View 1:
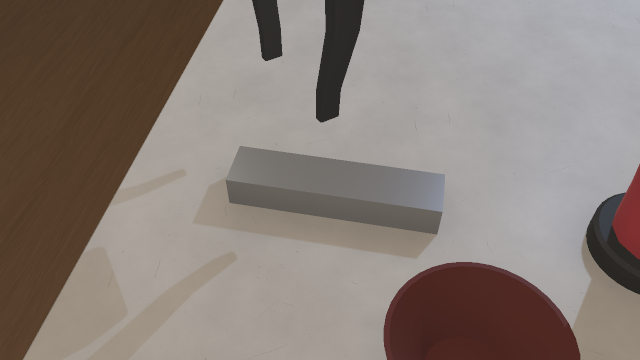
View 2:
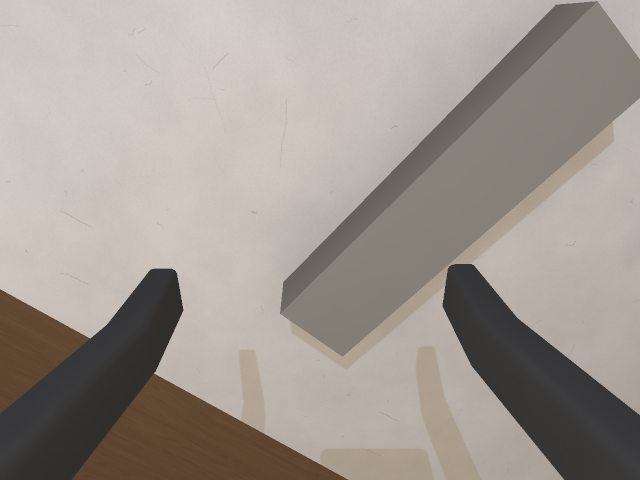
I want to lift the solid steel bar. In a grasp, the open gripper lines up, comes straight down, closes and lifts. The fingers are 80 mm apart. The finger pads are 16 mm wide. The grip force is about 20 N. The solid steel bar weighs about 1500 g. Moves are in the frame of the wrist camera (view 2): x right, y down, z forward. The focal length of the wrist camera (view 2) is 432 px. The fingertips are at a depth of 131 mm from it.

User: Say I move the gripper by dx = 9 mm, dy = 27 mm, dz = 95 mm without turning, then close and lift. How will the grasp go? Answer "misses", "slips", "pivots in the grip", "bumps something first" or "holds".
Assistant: slips

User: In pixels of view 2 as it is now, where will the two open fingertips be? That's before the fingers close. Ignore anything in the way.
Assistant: (257, 322) and (410, 320)

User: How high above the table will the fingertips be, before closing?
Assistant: 11 mm

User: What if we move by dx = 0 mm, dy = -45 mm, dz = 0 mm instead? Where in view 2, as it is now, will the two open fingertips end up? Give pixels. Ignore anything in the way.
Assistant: (180, 141) and (445, 139)

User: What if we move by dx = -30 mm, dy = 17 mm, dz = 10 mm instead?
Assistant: (98, 340) and (345, 336)

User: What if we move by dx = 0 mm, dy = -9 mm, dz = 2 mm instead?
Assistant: (182, 262) and (442, 259)
